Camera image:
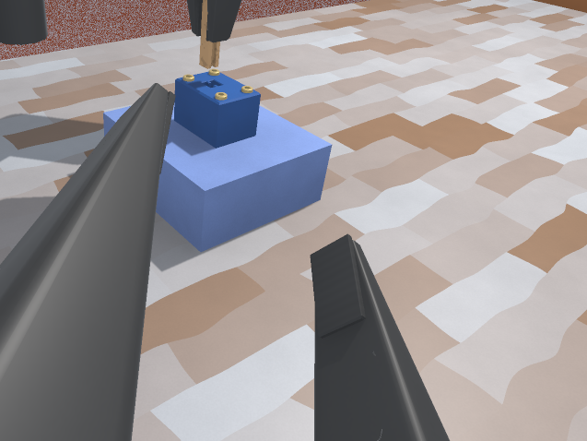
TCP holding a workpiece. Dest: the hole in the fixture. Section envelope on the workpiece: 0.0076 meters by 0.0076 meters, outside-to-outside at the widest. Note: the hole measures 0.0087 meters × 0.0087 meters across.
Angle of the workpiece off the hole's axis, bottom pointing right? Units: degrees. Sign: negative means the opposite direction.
0
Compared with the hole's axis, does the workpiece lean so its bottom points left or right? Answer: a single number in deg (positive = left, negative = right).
0
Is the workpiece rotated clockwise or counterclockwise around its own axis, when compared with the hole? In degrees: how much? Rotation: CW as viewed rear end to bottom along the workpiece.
Unclear from this view: probably between 26° clockwise and 9° counterclockwise. I'd look again from closer, or from another side.
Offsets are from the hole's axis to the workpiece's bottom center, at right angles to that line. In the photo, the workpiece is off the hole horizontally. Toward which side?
The left side
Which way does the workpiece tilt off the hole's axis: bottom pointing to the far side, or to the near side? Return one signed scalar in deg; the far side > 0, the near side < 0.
0
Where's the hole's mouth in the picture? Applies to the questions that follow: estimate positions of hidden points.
(212, 83)
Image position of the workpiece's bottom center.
(208, 65)
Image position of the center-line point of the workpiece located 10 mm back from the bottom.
(209, 47)
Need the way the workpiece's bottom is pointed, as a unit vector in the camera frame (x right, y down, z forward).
[-0.05, 0.83, 0.55]
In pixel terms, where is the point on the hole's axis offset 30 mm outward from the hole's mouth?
(215, 30)
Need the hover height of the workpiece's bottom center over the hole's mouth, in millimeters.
10 mm
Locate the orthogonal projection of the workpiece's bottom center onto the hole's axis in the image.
(213, 66)
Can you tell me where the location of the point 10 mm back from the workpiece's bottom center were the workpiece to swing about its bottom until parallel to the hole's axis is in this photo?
(209, 47)
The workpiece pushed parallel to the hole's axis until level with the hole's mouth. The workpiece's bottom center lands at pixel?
(207, 82)
